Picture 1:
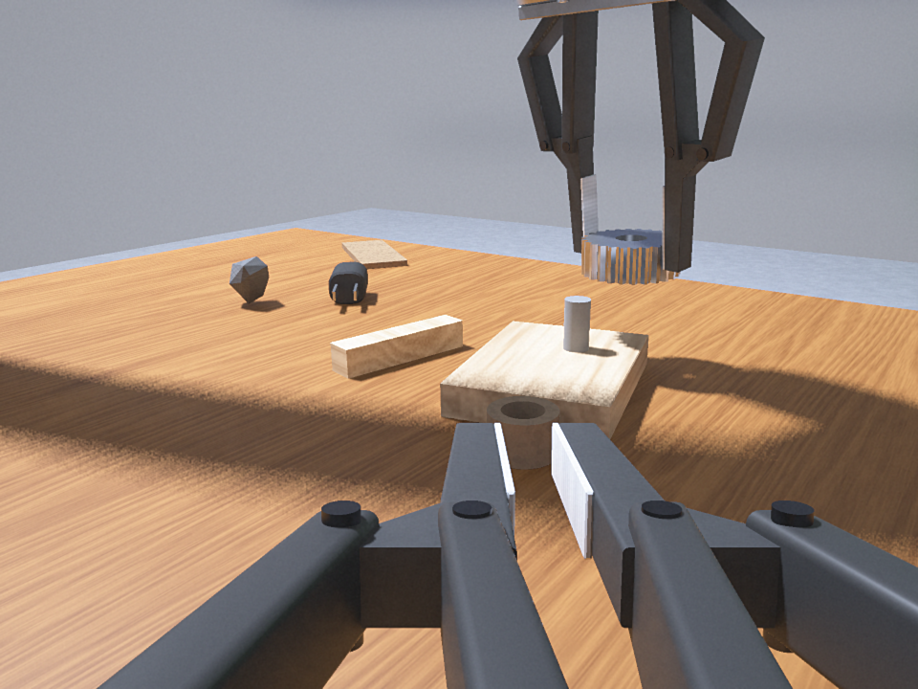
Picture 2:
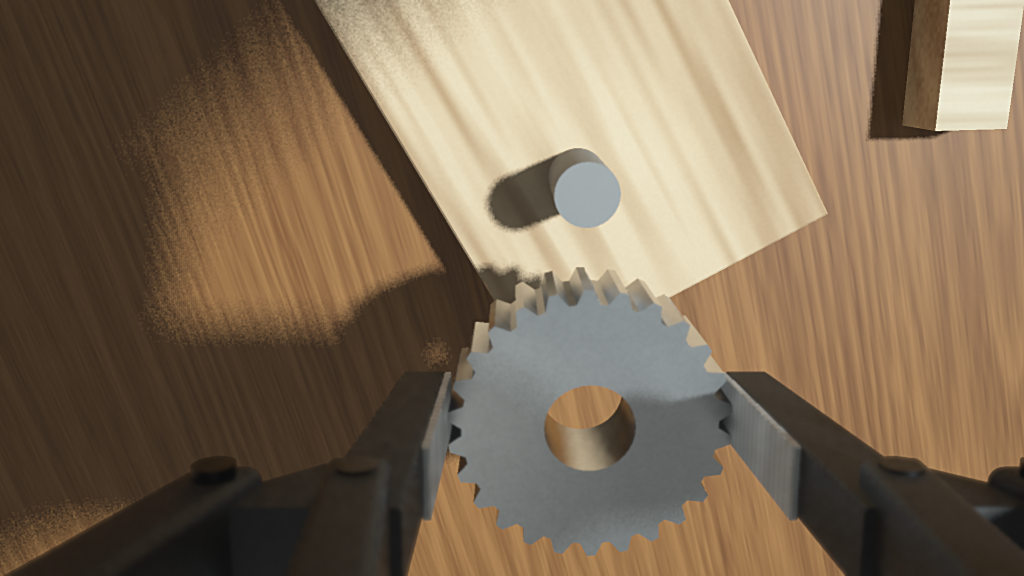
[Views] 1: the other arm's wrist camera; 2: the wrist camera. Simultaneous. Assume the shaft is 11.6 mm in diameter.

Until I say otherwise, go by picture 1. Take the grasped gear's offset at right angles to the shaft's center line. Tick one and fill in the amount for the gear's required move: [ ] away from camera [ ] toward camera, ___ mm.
Toward camera, 25 mm
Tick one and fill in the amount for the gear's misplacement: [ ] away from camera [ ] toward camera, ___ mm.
Away from camera, 25 mm
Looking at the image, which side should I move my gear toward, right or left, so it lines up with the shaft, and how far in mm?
Left, 23 mm
